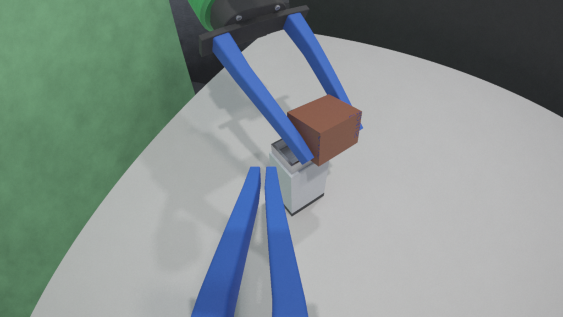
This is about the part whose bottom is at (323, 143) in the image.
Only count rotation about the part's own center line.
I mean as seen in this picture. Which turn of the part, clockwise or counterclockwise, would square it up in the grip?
clockwise
